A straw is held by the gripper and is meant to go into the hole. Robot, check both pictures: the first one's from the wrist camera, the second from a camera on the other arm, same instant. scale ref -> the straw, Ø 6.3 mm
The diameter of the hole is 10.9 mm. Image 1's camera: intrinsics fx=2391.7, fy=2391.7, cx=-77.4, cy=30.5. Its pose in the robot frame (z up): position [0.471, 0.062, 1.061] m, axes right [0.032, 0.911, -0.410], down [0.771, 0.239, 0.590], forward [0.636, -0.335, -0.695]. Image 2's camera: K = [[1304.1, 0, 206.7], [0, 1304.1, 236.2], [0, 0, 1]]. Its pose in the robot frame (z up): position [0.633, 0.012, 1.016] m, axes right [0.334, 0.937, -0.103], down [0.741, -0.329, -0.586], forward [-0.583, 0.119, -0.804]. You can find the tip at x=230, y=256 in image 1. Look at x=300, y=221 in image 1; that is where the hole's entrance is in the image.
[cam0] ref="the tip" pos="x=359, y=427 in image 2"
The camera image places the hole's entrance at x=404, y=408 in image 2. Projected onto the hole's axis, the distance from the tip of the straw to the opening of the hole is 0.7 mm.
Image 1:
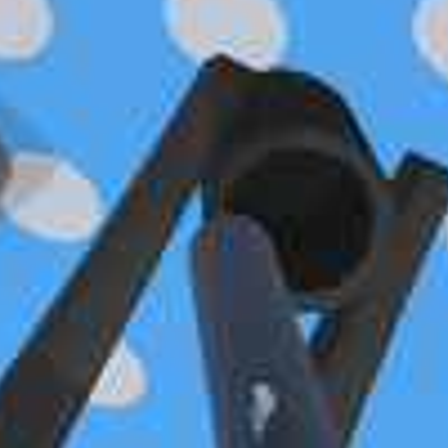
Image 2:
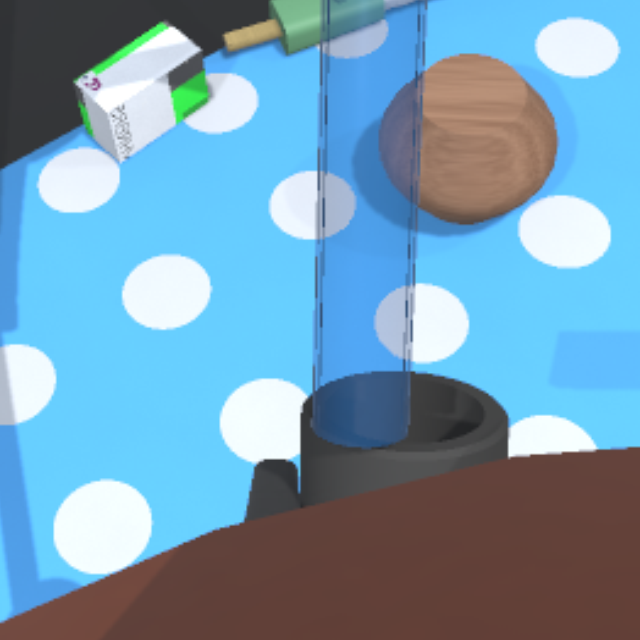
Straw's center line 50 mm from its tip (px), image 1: x=274, y=441
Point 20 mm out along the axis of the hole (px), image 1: x=318, y=280
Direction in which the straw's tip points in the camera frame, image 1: [0.08, -0.10, 0.99]
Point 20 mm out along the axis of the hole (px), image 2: x=414, y=122
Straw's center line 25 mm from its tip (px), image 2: x=372, y=43
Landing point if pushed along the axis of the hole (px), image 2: x=359, y=437
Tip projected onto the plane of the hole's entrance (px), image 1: x=229, y=254
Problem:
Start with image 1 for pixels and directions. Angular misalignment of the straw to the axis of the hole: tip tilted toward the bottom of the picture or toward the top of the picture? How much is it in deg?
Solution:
Down, 1 degree
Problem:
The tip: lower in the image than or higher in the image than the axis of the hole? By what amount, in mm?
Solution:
Lower, 3 mm
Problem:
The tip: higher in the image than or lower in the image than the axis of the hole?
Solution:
Lower
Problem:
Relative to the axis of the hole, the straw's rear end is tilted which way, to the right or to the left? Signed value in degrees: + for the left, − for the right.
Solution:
-1
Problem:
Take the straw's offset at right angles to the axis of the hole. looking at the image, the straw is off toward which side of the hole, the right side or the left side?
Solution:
the left side
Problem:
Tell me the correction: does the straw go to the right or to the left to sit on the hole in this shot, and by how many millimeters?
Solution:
To the right, 5 millimeters
